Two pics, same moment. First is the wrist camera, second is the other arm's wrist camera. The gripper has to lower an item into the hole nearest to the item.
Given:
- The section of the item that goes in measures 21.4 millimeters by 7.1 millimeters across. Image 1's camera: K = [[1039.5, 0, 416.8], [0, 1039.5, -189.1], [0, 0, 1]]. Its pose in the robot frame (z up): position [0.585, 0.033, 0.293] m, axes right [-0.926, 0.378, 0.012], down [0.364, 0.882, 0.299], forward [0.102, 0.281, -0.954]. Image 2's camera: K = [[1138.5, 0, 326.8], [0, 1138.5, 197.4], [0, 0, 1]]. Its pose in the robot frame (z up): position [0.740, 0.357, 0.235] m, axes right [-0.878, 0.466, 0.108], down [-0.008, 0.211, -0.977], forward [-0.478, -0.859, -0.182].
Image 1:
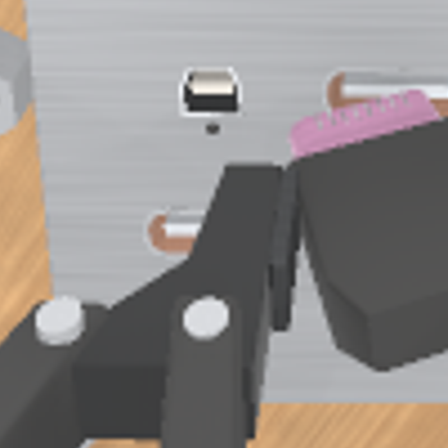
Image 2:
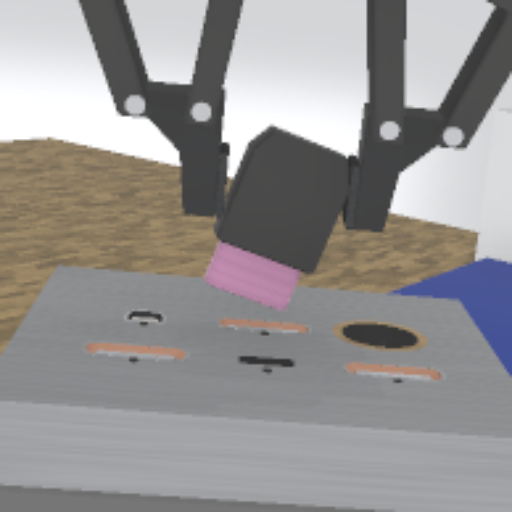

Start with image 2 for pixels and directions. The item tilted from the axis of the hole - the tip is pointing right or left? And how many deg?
Left, 17°
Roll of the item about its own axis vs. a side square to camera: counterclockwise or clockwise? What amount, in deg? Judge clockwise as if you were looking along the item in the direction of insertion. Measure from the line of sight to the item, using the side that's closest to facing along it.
Counterclockwise, 13°
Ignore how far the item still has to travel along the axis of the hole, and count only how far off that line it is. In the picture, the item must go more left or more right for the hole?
More right
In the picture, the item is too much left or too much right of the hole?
Too much left
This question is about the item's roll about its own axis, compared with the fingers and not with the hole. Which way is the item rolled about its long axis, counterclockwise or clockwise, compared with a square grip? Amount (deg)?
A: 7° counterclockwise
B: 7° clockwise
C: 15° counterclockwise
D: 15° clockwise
A
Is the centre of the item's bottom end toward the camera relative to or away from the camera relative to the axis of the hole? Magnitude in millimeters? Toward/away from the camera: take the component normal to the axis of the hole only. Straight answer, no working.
Toward, 0.4 mm
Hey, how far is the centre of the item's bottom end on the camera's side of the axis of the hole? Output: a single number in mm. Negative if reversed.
0.4
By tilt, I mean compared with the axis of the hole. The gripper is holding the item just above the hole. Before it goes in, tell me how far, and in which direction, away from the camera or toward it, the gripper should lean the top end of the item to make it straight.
2 degrees, toward the camera
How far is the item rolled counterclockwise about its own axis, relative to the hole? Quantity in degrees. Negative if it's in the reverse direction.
7
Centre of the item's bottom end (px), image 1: [360, 123]
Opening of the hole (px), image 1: [398, 94]
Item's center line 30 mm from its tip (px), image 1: [423, 257]
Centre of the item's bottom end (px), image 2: [244, 294]
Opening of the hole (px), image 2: [264, 325]
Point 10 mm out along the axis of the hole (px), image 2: [268, 286]
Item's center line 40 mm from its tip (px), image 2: [308, 143]
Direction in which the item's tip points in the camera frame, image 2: [-0.39, 0.91, 0.12]
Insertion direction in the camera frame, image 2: [-0.11, 0.98, 0.18]
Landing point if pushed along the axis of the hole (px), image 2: [241, 324]
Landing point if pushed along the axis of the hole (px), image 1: [362, 94]
